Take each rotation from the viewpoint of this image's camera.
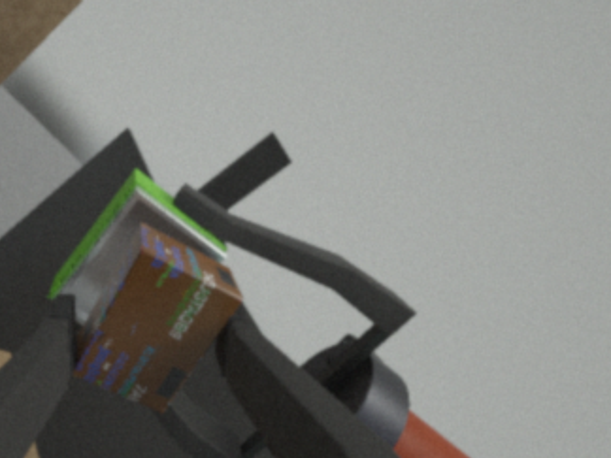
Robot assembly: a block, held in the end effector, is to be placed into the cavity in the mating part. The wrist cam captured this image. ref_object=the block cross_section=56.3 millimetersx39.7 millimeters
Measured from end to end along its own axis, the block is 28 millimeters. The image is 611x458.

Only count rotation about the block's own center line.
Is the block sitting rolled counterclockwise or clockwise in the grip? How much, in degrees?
27° clockwise
